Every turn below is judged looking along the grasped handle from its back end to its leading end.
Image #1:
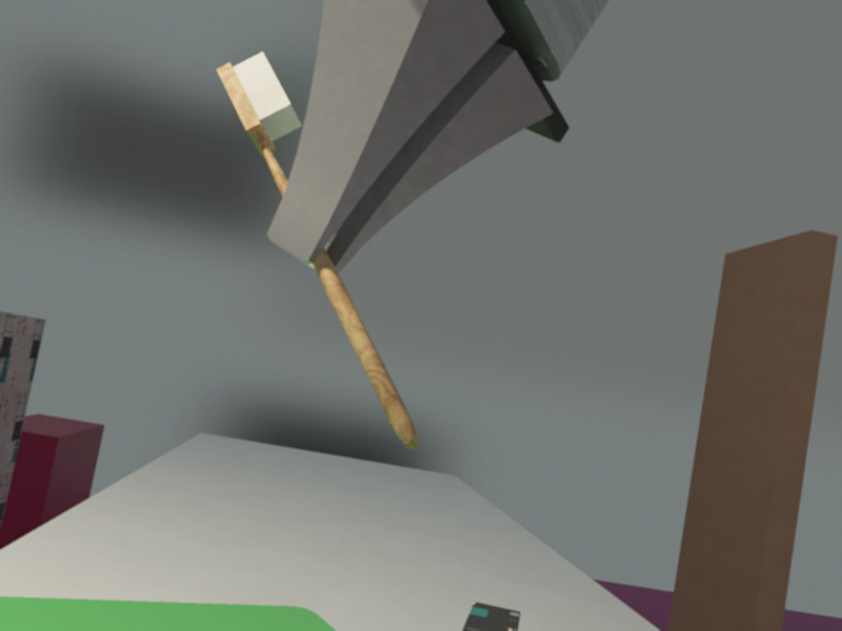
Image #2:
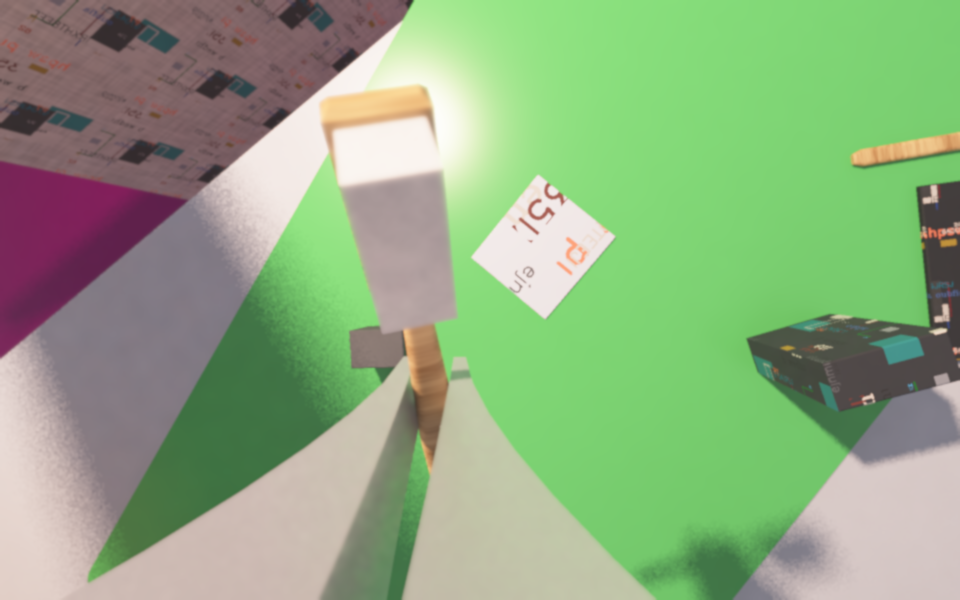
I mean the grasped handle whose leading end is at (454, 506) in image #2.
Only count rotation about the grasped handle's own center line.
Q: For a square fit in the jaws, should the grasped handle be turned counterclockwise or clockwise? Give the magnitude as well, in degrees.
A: Clockwise, 15 deg
